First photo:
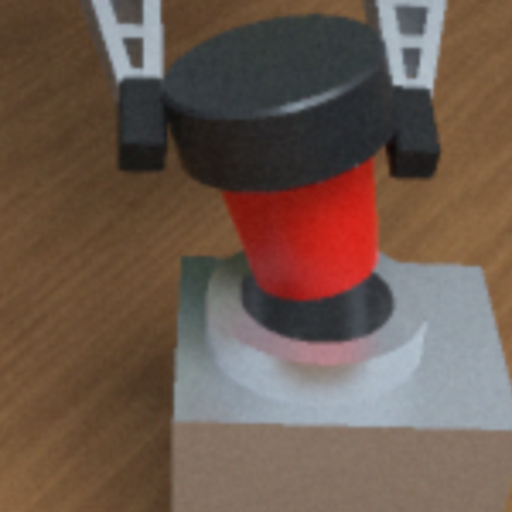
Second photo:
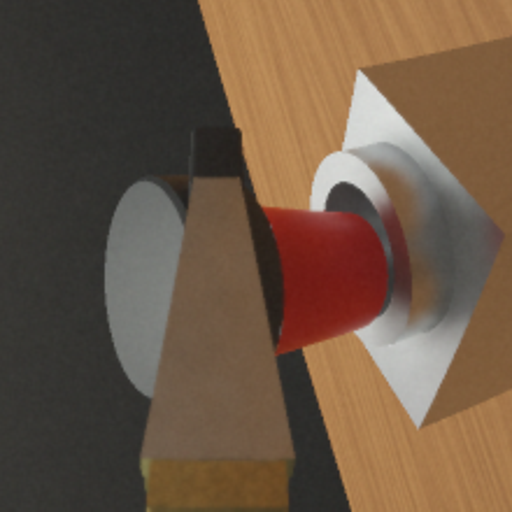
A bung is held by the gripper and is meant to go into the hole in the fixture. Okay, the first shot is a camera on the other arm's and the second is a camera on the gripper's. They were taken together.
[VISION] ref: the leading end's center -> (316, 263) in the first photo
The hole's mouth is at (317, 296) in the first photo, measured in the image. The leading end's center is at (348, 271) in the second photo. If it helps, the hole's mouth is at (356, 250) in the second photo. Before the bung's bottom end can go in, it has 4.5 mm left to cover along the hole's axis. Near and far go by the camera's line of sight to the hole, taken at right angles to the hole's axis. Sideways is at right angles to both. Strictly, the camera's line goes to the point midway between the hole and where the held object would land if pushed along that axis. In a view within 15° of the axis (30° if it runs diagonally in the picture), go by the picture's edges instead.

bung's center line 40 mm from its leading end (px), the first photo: (277, 88)
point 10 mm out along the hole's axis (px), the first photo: (321, 255)
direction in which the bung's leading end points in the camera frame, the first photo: [0.21, 0.77, 0.61]
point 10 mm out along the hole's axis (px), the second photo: (314, 261)
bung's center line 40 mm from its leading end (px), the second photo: (174, 288)
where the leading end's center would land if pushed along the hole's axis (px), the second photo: (367, 266)
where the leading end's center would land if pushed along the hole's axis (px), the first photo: (314, 281)
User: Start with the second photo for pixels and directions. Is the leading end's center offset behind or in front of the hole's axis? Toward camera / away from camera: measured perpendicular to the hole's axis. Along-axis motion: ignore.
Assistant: in front
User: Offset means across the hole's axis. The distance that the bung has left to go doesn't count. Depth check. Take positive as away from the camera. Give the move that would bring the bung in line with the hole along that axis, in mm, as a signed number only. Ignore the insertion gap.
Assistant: +3.4
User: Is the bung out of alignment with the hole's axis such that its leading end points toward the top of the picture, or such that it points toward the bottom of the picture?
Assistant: down
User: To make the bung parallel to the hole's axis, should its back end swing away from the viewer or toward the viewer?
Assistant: away
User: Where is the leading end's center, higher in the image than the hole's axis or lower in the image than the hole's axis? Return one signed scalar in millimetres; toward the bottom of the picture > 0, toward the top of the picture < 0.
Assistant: 4.0
